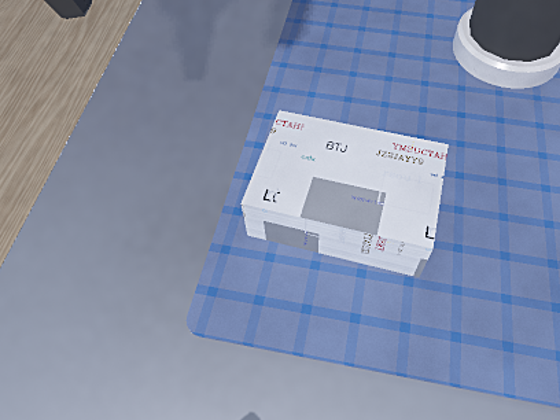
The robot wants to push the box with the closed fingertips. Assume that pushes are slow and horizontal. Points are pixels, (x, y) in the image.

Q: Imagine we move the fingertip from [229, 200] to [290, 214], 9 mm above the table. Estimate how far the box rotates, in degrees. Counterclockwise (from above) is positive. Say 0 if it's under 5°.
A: 11
